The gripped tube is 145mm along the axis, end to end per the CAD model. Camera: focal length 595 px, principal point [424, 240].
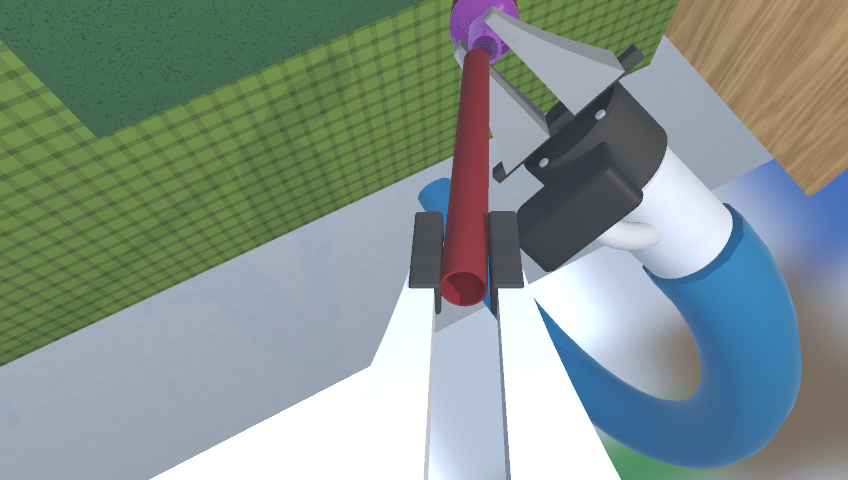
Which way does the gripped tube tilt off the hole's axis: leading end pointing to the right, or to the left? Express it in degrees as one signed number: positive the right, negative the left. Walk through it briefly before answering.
Leading end at [476, 61]
50 mm back along its center line: [473, 111]
If it were straight, that would be at [475, 105]
The difference has a component of 2.0 px to the left
At about 2.86 px/mm, that's 2.0 / 2.86 = 0.7 mm
Its back end leans asin(0.7 / 50) = 1° that way, so its leading end points to the right
=> 1
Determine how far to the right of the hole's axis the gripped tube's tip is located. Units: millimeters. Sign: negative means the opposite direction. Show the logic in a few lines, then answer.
Leading end at [476, 61], hole at [484, 49]
Gap along the axis ≈ 22.1 mm
Pushed straight in, it lands at [476, 46]
Its miss has a component of 7.9 px to the left
Scale that way ≈ 2.23 px/mm
Offset = 7.9 / 2.23 = 3.5 mm
=> -3.5
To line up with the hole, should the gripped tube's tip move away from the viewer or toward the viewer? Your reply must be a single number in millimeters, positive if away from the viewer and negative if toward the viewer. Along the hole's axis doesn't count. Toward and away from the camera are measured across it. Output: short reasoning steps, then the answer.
Leading end at [476, 61], hole at [484, 49]
Gap along the axis ≈ 22.1 mm
Pushed straight in, it lands at [476, 46]
Its miss has a component of 3.6 px toward the viewer
Scale that way ≈ 2.24 px/mm
Offset = 3.6 / 2.24 = 1.6 mm
=> 1.6
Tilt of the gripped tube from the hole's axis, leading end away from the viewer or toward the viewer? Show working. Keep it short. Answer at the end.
If it were straight, the gripped tube would be seen about 17° from end-on
It's seen about 20° from end-on
Its back end leans 20 - 17 = 3° away from the viewer, so its leading end points toward the viewer
=> Toward
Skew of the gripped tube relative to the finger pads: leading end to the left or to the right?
Right
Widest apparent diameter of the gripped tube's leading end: 26 px
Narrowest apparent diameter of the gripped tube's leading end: 25 px
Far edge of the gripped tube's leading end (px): [476, 73]
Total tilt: 3°
